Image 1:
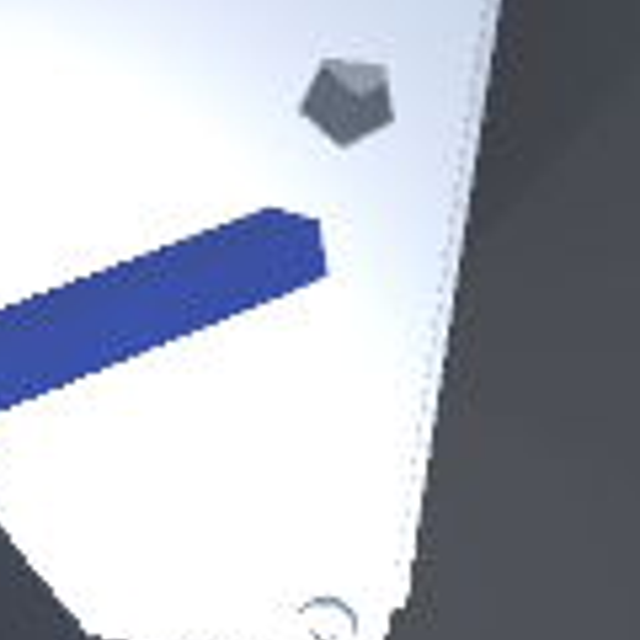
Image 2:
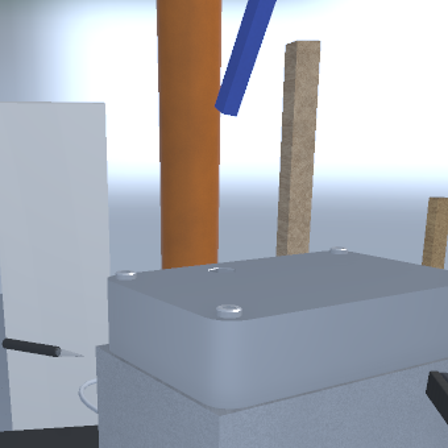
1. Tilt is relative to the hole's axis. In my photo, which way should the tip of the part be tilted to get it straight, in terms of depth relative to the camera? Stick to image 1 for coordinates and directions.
Away from the camera
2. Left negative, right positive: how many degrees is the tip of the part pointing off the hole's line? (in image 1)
27°
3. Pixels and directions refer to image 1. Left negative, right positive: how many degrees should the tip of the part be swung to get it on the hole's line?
-27°
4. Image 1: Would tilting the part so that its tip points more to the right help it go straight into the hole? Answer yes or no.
no
